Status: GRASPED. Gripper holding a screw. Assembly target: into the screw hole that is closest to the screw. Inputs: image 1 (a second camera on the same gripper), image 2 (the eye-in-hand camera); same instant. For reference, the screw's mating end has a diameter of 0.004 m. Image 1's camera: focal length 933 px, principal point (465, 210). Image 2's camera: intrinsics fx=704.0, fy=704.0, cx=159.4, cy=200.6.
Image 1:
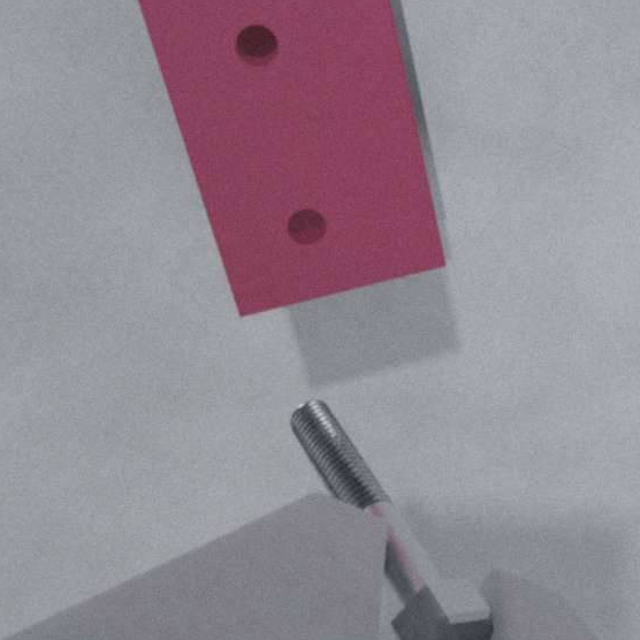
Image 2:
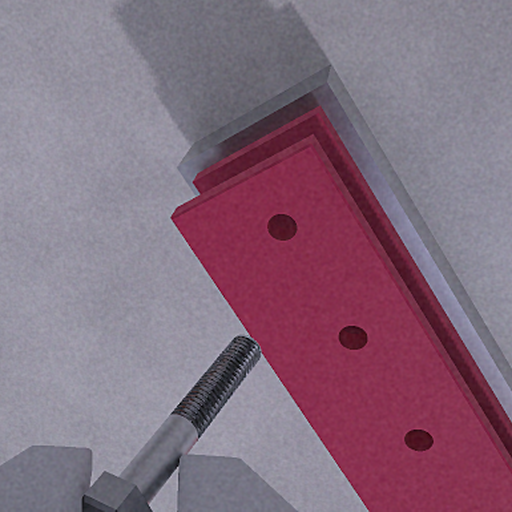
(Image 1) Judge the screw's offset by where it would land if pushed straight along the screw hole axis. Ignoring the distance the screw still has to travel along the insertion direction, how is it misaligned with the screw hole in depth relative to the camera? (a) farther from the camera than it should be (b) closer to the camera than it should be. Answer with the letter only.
a
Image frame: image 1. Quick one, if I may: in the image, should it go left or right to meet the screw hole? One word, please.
right
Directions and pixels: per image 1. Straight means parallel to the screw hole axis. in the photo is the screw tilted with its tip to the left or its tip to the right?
left
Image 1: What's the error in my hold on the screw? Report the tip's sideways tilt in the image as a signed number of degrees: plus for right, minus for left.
-17.9°
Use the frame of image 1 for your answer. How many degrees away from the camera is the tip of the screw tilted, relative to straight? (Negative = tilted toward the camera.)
-2.9°
